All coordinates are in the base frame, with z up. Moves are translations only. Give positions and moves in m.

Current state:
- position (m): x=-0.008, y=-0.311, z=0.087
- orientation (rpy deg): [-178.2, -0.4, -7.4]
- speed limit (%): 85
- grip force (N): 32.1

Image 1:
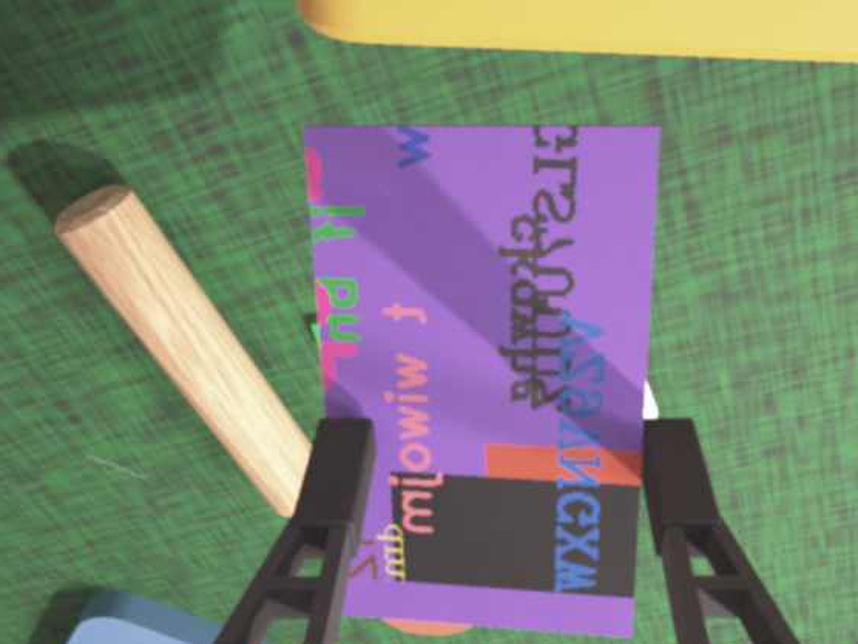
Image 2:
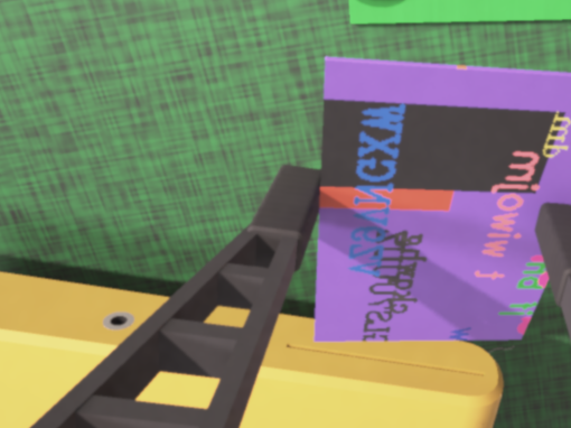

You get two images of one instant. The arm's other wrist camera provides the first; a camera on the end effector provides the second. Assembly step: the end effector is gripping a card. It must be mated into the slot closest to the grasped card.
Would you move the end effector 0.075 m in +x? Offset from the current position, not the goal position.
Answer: x=0.075, y=0.000, z=0.000
